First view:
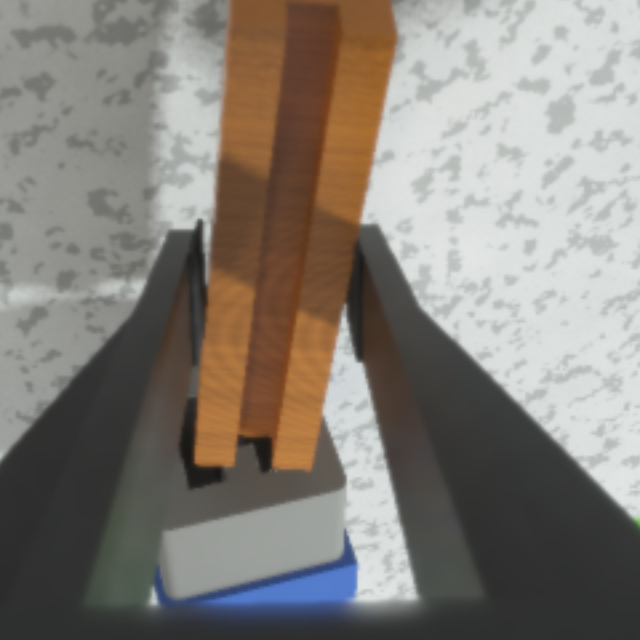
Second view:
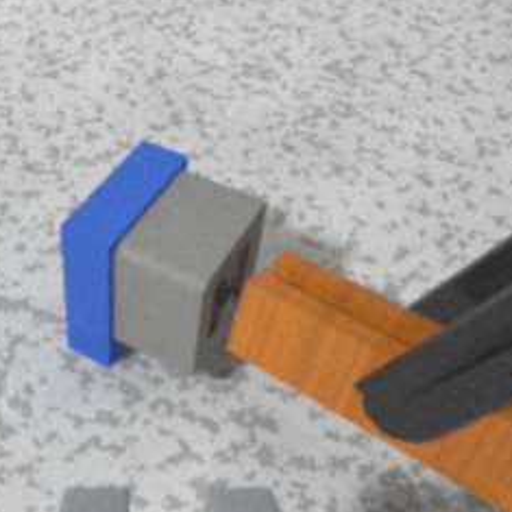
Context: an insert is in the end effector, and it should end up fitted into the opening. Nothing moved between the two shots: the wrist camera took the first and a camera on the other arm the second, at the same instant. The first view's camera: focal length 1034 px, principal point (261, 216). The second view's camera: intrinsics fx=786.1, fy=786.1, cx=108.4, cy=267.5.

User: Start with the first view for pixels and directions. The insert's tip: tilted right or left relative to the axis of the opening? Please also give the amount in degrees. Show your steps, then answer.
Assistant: Tip at (252, 420)
50 mm back along its center line: (284, 187)
If it were straight, that would be at (241, 191)
The difference has a component of 43.4 px right
At about 7.37 px/mm, that's 43.4 / 7.37 = 5.9 mm
Its back end leans asin(5.9 / 50) = 7° that way, so its tip points left
Answer: left, 7°
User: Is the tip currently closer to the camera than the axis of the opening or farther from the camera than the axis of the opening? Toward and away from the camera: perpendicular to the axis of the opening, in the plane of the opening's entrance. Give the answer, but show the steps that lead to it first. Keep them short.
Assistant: The first view: tip at (252, 420), opening at (231, 431)
The second view: tip at (256, 298), opening at (229, 290)
Let g be the gap along the axis, d the offset away from the first view's camera, and s the offset to the right in the first view
s ≈ 3.7 mm
In the first view it looks 1.4 mm out along the axis: 0.6 g + 0.8 d - 0.01 s = 1.4
In the second view it looks 6.2 mm out along the axis: 0.98 g + 0.14 d - 0.17 s = 6.2
Solving: g = 7.5 mm, d = -3.8 mm
Answer: closer
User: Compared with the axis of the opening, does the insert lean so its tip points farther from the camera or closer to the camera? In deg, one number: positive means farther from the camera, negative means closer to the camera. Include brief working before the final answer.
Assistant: If it were straight, the insert would be seen about 38° from end-on
It's seen about 39° from end-on
Its back end leans 39 - 38 = 1° farther from the camera, so its tip points closer to the camera
Answer: -1
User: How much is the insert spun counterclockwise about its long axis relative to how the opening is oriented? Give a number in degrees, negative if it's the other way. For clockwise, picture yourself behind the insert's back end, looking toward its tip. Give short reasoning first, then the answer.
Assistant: Across its tip, its midline runs from (196, 417) to (308, 423)
Matched to the opening, that would run from (197, 428) to (306, 413)
So it's rolled about 14° clockwise
Answer: -14
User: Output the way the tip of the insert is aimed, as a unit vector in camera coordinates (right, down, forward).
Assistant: [-0.09, 0.76, 0.64]
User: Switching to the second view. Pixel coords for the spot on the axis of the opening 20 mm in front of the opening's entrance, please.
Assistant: (310, 325)
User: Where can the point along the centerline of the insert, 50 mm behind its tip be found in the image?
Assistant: (478, 418)
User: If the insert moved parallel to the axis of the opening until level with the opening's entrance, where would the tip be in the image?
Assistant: (226, 285)
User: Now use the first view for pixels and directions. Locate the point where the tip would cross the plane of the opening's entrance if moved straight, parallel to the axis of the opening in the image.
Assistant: (254, 448)
